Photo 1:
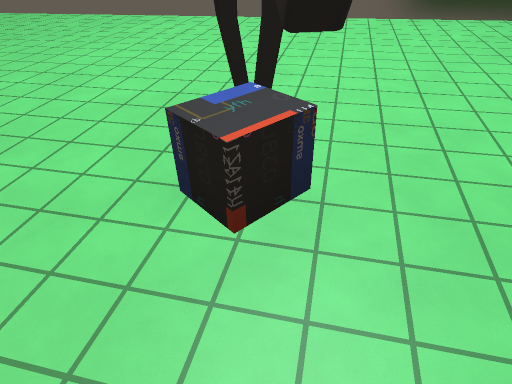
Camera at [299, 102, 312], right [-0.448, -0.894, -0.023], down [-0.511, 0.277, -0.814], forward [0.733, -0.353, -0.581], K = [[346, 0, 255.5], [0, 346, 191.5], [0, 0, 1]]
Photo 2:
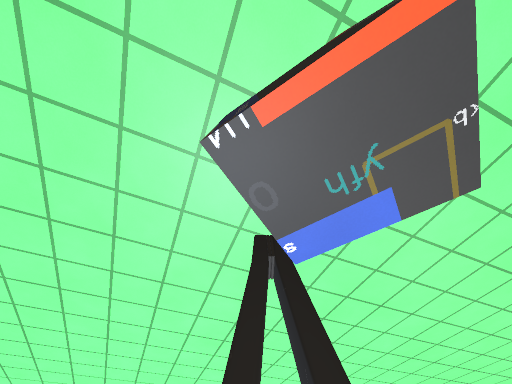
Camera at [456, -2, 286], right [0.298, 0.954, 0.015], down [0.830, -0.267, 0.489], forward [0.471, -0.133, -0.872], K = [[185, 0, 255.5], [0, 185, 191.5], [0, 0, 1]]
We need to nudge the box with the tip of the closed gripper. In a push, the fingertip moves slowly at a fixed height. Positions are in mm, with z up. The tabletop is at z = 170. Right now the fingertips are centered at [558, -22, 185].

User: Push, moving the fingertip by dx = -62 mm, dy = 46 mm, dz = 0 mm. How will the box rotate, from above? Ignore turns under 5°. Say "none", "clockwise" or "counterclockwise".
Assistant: none

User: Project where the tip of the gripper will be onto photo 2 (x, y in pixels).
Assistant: [317, 151]

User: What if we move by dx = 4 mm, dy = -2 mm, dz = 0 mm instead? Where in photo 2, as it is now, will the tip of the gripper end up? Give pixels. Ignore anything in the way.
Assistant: [267, 250]
